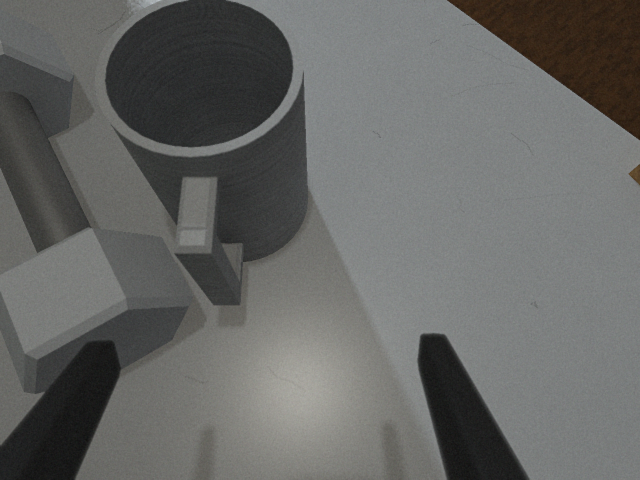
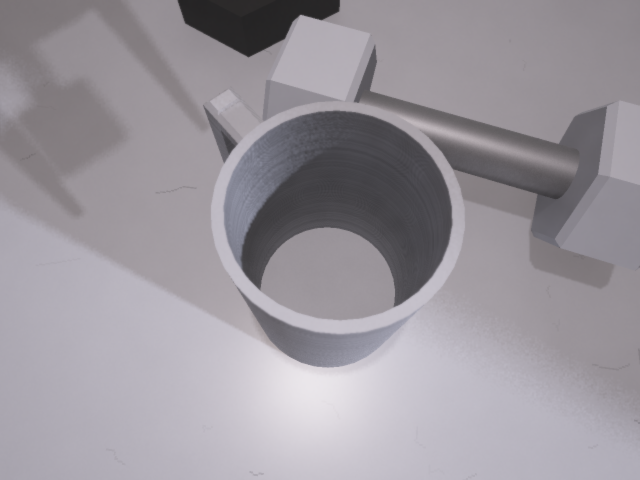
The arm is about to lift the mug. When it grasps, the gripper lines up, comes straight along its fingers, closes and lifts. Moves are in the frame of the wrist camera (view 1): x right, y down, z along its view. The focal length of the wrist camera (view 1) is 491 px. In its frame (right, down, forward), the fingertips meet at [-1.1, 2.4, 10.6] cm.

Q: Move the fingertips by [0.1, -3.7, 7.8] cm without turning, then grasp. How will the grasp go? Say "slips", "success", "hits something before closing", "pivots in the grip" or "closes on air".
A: hits something before closing
